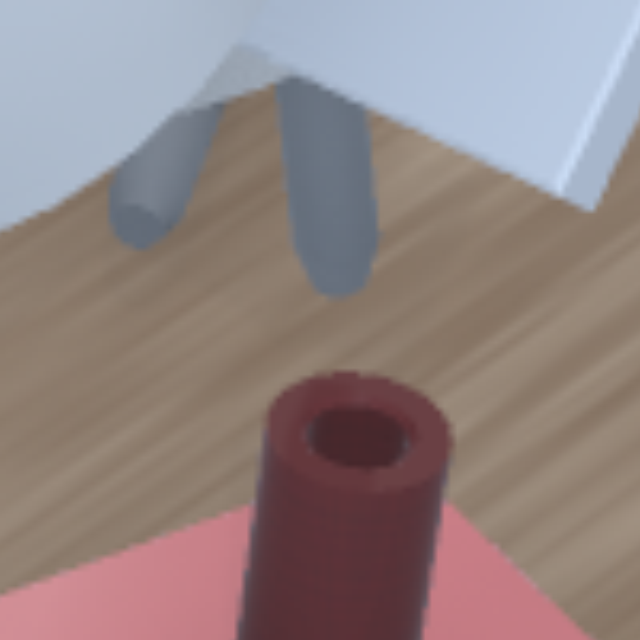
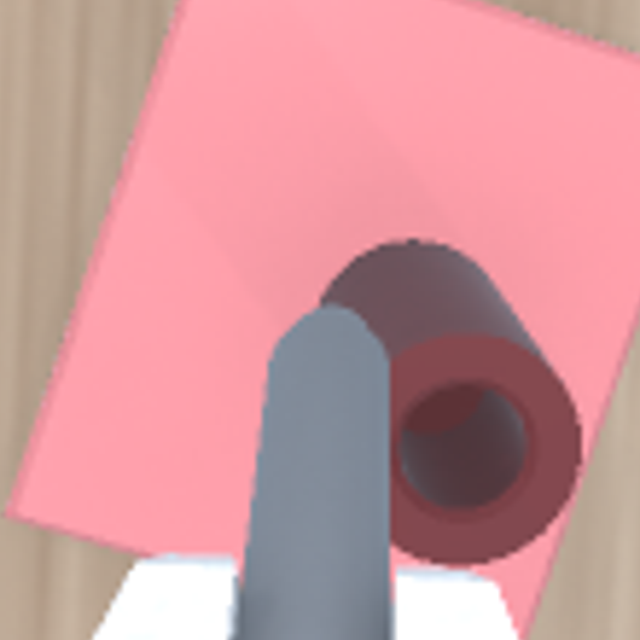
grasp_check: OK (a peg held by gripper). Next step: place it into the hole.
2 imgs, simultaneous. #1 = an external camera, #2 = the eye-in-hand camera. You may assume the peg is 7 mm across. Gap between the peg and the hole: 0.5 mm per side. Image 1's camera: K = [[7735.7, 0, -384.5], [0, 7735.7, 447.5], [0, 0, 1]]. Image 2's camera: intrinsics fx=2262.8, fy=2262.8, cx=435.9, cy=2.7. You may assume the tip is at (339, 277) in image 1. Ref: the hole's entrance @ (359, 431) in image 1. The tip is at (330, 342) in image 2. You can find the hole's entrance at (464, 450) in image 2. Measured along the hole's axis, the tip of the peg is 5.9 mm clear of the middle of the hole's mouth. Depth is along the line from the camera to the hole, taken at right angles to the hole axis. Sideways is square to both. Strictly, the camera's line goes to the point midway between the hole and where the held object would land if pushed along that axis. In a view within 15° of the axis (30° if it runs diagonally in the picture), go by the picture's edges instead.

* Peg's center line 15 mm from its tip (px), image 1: (325, 138)
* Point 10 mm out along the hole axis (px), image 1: (373, 333)
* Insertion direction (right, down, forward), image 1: [-0.05, 0.77, 0.64]
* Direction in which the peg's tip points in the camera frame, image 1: [0.14, 0.72, 0.68]
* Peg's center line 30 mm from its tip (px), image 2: (313, 606)
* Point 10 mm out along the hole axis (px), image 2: (488, 500)
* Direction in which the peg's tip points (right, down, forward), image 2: [-0.02, -0.27, 0.96]
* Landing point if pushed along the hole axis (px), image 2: (323, 319)
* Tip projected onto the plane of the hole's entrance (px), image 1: (331, 334)
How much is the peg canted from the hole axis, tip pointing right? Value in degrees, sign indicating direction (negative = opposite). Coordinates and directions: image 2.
9
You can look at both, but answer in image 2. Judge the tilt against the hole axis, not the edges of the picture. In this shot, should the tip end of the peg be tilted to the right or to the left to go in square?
It should be tilted to the left.
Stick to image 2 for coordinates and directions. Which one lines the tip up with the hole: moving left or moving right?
Right
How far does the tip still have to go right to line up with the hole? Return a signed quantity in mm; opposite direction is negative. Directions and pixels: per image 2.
5.0
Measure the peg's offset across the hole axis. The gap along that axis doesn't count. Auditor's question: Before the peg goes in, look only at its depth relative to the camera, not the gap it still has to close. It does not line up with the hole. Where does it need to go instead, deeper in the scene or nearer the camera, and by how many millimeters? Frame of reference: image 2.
Deeper in the scene, 11.3 mm
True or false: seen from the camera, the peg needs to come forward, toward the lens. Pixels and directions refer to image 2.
False
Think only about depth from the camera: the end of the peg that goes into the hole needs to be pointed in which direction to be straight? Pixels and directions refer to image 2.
Away from the camera
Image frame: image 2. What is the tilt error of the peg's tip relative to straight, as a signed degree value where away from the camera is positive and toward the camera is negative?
-7°
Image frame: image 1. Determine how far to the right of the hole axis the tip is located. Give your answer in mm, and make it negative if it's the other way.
-3.3
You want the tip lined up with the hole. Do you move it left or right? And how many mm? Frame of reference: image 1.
Right, 3.3 mm
